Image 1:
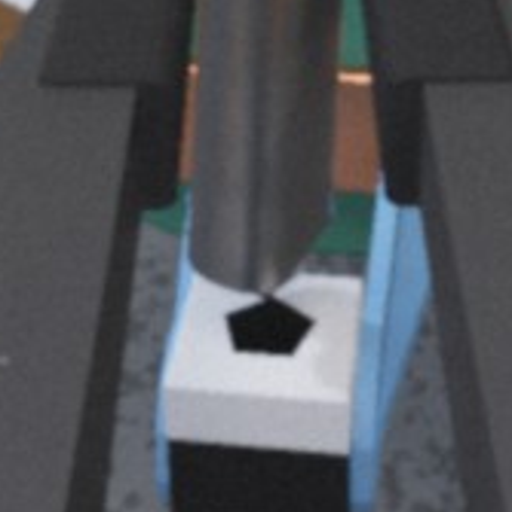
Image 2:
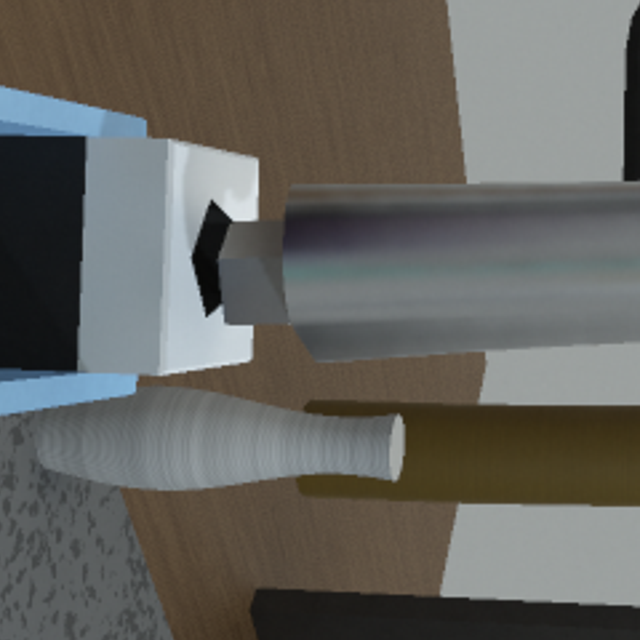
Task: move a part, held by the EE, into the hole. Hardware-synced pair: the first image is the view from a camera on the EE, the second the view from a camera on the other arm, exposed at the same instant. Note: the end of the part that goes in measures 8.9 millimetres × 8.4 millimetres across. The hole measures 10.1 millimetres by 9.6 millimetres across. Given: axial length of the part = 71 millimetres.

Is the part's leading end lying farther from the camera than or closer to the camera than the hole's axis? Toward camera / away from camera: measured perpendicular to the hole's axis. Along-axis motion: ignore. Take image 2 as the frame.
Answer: closer
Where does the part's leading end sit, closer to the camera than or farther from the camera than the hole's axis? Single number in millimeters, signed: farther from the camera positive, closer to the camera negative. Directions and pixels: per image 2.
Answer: -5.2
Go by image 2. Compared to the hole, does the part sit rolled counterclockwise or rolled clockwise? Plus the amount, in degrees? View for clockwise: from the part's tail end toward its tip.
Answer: 19° clockwise
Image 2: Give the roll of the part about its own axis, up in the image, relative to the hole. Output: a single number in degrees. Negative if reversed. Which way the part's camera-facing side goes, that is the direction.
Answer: 19
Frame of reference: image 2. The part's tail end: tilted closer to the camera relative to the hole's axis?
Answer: no
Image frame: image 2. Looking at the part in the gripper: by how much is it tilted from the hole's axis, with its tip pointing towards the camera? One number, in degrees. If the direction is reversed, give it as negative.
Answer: 8
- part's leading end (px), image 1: (259, 268)
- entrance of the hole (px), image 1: (268, 327)
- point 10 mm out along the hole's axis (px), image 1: (267, 250)
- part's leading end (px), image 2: (231, 278)
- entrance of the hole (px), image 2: (216, 258)
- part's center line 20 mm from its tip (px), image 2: (478, 269)
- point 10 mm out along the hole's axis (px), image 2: (330, 261)
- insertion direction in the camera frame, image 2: [-0.99, -0.03, 0.12]
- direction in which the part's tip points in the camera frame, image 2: [-1.00, 0.04, -0.02]
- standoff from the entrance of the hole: 3.5 mm
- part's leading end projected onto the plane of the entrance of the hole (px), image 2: (190, 277)
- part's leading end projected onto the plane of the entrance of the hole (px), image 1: (259, 294)
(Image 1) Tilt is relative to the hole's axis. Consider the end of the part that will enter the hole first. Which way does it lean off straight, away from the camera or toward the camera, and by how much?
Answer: Away from the camera, 9°
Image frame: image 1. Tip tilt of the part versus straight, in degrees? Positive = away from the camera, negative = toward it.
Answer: +9°
